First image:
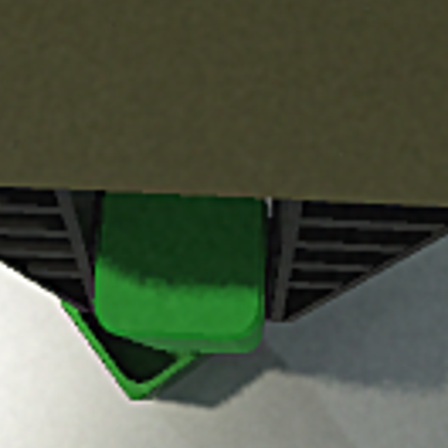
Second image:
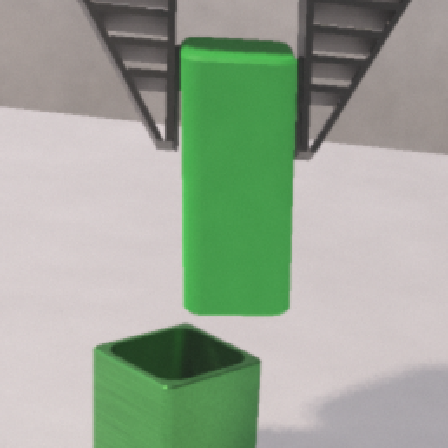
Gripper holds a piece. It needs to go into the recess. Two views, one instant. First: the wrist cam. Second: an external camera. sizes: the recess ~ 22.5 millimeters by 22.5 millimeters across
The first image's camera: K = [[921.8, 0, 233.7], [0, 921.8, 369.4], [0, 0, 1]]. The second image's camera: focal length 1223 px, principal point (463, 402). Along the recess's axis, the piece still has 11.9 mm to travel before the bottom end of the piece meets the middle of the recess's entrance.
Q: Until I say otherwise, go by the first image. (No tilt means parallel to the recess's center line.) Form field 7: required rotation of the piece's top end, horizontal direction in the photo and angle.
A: Right, 2°

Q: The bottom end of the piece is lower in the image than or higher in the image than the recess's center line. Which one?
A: Higher

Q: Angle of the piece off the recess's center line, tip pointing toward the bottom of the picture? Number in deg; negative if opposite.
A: -1
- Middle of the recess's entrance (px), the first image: (147, 312)
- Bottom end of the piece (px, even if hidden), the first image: (205, 293)
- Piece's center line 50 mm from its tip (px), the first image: (181, 254)
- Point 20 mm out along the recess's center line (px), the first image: (137, 301)
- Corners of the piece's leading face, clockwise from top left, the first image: (153, 236), (263, 240), (258, 350), (148, 345)
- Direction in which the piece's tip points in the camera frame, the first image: [0.03, 0.02, 1.00]
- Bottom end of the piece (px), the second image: (235, 297)
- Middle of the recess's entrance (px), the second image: (178, 353)
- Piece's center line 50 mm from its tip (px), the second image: (238, 56)
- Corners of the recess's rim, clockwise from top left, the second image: (100, 347), (186, 325), (254, 359), (169, 384)
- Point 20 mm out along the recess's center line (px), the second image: (181, 262)
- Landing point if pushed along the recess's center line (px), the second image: (233, 349)
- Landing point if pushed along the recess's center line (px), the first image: (207, 299)

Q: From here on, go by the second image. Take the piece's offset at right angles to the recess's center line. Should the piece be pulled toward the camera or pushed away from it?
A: pulled

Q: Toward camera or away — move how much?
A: 3.4 mm toward the camera.

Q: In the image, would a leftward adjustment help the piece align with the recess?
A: Yes

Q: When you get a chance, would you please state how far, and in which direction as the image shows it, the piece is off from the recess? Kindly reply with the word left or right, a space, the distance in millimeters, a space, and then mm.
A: right 11.4 mm
